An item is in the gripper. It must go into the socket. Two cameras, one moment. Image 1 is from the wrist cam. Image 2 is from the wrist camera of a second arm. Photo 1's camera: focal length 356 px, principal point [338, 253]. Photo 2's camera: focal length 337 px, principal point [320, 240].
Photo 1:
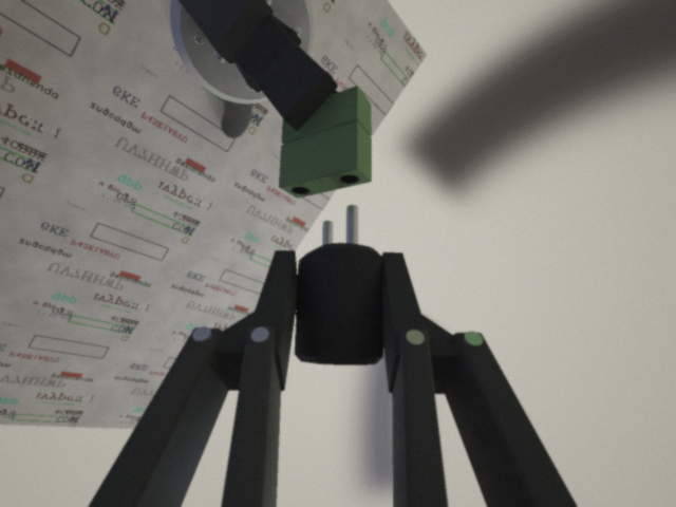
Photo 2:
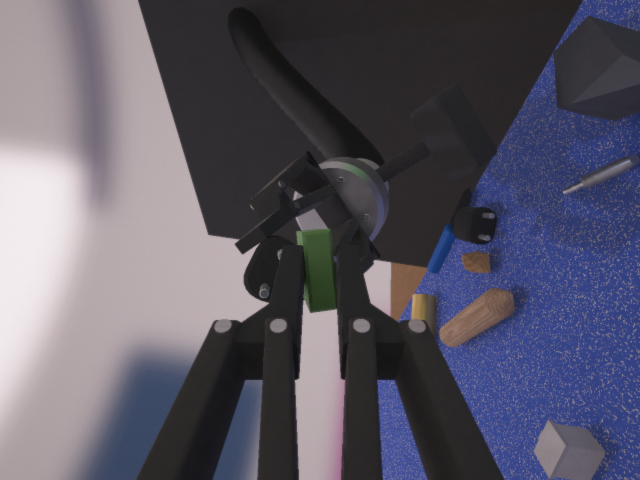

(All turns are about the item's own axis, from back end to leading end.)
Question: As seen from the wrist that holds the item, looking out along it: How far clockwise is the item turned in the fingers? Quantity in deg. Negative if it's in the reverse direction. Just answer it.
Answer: +28
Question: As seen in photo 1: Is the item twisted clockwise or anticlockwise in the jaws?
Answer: clockwise
